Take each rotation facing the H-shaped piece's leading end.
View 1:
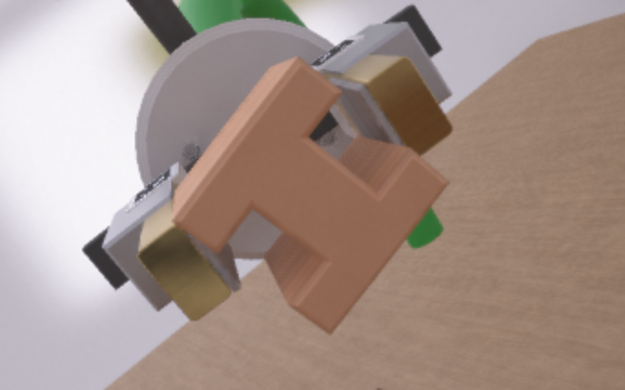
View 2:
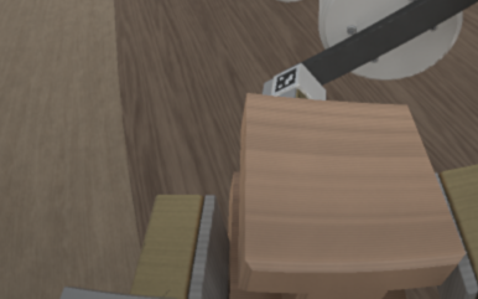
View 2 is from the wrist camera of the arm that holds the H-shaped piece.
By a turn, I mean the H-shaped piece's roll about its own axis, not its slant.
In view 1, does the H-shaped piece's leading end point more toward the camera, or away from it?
Toward
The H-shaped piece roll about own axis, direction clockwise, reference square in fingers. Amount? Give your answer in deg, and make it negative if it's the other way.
-15.8
